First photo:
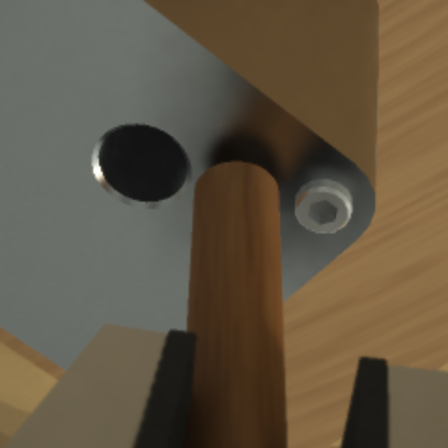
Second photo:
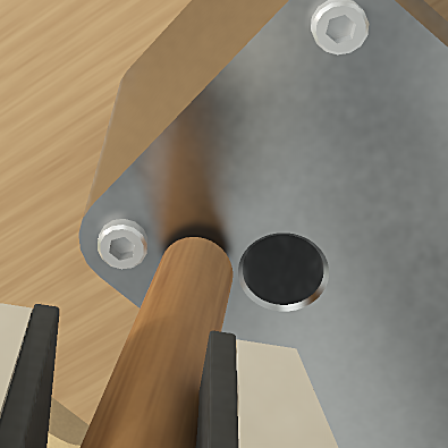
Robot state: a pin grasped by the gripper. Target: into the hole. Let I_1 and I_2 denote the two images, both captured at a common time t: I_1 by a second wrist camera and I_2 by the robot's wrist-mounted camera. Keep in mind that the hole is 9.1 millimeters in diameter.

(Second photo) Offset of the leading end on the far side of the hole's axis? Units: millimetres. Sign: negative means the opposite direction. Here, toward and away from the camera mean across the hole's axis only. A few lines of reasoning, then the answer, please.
The second photo: leading end at (196, 272), hole at (283, 272)
The first photo: leading end at (236, 193), hole at (141, 167)
Let g be the gap along the axis, d the offset away from the second photo's camera, and s the offset to the right in the second photo
s ≈ -9.7 mm
In the second photo it looks -1.0 mm out along the axis: 0.54 g + 0.84 d + 0.07 s = -1.0
In the first photo it looks -1.0 mm out along the axis: 0.59 g - 0.72 d + 0.37 s = -1.0
Solving: g = 2.2 mm, d = -1.8 mm
Final answer: -1.8
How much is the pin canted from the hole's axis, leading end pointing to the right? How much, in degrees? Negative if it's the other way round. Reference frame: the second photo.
6
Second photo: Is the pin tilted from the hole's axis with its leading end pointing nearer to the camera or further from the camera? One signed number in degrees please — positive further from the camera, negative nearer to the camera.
9
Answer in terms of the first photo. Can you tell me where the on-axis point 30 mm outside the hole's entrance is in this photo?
(58, 381)
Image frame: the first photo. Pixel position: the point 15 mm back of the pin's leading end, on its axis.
(235, 312)
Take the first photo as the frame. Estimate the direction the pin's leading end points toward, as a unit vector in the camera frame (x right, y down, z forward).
[-0.01, -0.56, 0.83]
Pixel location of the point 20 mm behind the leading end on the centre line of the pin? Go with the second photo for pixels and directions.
(166, 363)
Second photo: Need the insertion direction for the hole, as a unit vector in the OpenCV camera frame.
[0.10, -0.30, 0.95]
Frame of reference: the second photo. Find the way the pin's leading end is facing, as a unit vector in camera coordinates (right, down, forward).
[0.22, -0.15, 0.97]
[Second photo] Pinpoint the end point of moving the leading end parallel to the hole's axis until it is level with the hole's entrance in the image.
(196, 261)
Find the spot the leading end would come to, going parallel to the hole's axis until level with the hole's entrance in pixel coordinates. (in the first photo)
(239, 180)
